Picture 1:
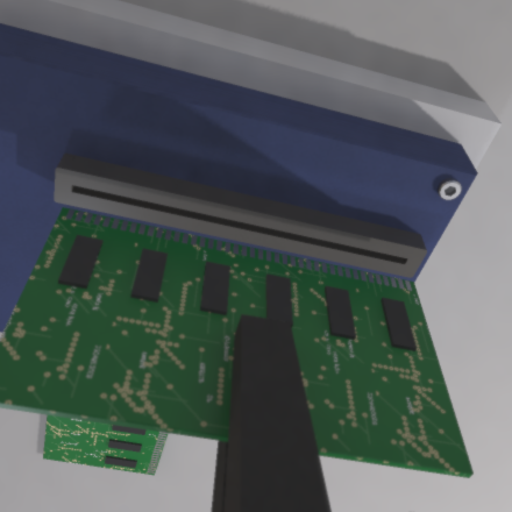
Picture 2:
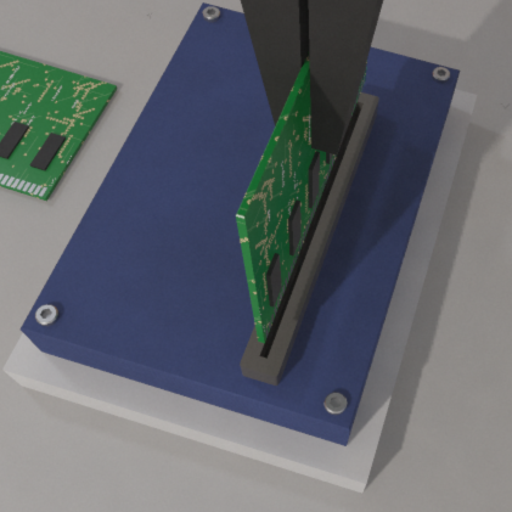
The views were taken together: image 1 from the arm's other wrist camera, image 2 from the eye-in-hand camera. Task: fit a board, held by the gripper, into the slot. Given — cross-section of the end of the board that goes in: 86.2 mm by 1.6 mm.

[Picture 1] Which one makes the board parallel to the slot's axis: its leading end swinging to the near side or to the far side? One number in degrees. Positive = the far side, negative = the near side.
0
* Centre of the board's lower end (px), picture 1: (247, 248)
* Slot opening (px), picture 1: (247, 227)
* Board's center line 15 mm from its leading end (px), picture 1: (245, 290)
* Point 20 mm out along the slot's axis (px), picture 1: (246, 278)
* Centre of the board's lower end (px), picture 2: (317, 198)
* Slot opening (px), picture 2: (316, 217)
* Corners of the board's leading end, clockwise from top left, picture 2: (357, 85), (363, 86), (267, 336), (261, 334)
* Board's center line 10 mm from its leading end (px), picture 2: (317, 175)
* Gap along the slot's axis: 8.8 mm
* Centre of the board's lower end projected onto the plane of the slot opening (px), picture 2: (316, 217)
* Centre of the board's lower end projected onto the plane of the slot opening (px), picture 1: (247, 227)
